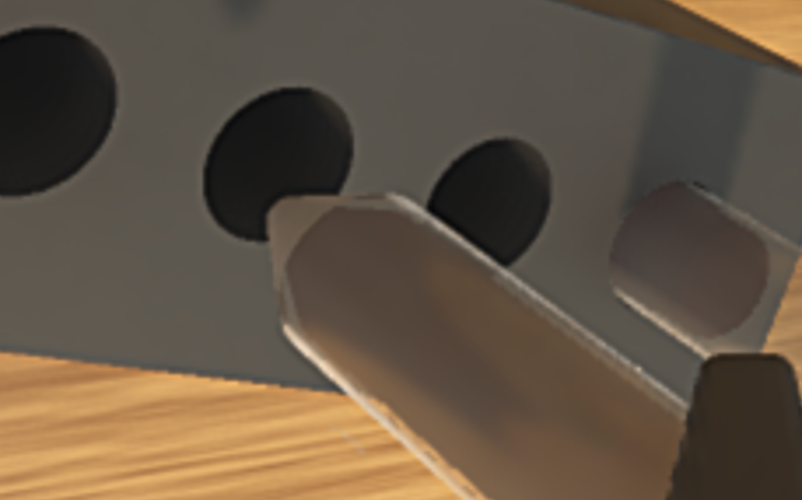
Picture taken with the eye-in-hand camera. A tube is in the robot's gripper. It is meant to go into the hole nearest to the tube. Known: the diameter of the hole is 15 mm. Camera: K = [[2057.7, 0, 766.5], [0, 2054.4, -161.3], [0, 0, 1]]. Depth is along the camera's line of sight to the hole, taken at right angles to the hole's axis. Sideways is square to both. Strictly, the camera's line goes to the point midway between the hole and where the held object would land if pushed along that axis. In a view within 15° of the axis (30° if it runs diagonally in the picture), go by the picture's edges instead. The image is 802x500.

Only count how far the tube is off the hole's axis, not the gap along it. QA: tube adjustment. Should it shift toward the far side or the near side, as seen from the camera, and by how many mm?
Far side, 5 mm

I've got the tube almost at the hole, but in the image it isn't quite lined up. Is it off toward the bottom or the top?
bottom

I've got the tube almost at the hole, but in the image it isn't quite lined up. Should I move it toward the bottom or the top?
top
